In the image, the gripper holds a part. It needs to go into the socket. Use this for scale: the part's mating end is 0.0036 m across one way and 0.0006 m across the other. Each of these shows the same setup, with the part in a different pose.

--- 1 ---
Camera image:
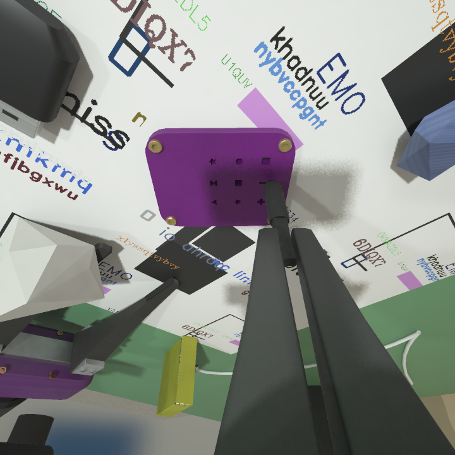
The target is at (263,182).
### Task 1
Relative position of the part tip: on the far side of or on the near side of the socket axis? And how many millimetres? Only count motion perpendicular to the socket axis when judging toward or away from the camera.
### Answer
0.9 mm to the near side
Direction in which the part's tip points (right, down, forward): [-0.01, -0.72, 0.69]

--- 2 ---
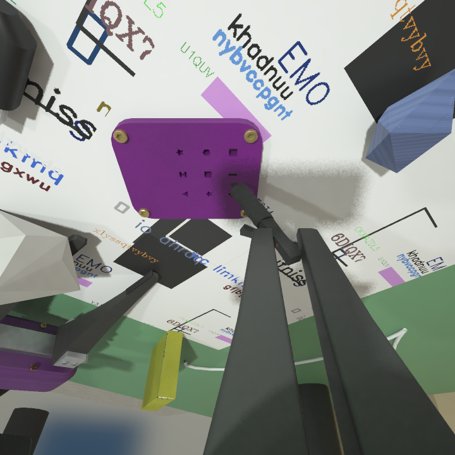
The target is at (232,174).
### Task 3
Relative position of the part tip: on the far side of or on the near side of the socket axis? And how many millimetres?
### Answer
0.1 mm to the far side
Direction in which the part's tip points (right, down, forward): [-0.45, -0.66, 0.60]

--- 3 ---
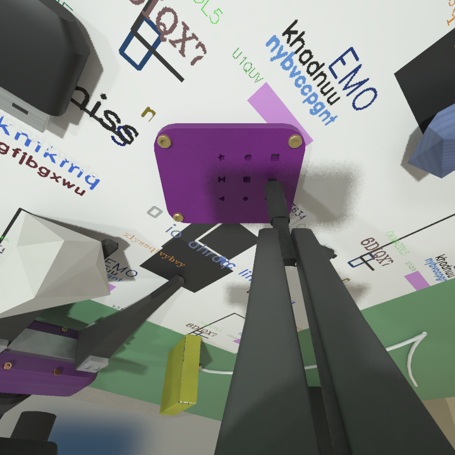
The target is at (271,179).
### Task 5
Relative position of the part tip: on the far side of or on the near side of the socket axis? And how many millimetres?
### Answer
0.0 mm
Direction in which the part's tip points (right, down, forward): [0.00, -0.72, 0.69]

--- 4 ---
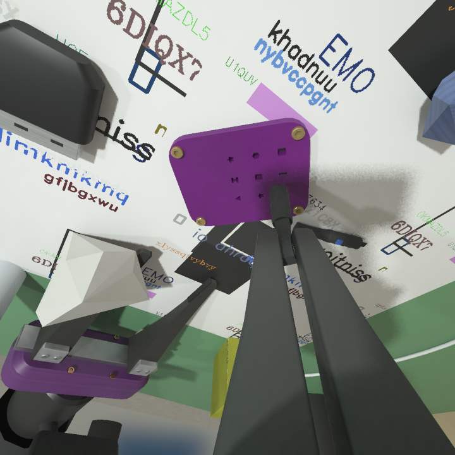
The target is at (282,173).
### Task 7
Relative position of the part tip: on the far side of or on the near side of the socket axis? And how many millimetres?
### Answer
1.1 mm to the far side
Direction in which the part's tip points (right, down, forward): [0.06, -0.67, 0.74]

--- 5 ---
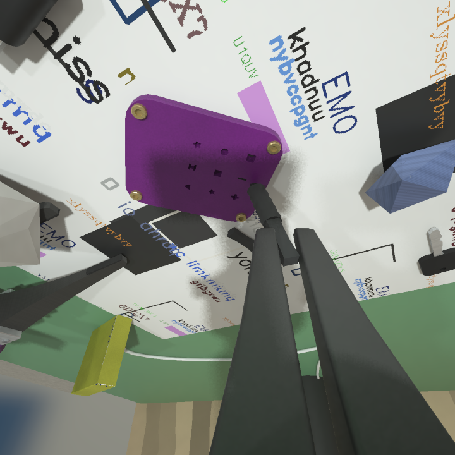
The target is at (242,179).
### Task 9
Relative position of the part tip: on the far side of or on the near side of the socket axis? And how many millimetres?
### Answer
2.7 mm to the far side
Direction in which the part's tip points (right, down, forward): [-0.22, -0.68, 0.70]

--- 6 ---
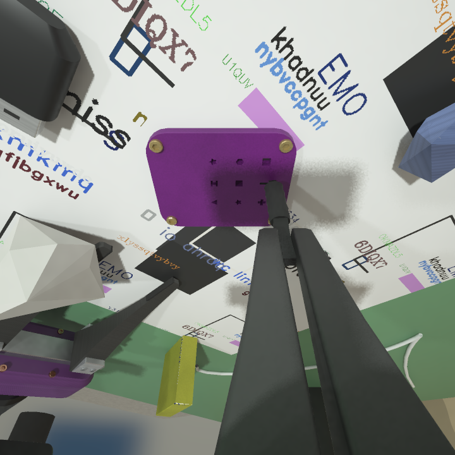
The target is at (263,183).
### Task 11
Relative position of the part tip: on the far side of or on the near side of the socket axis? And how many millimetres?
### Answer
0.8 mm to the near side
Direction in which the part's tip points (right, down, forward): [0.00, -0.72, 0.69]
